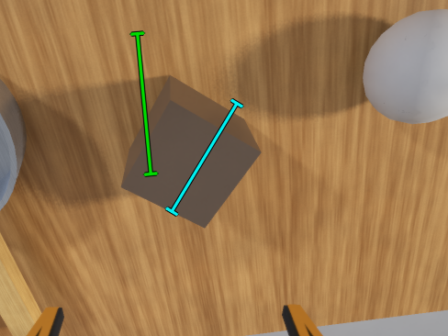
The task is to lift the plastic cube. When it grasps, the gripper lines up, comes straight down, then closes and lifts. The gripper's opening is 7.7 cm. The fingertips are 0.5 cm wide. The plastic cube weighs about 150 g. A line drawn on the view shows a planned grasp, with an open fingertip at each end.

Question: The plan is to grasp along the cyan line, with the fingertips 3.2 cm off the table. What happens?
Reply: It's held firmly, and lifts cleanly.
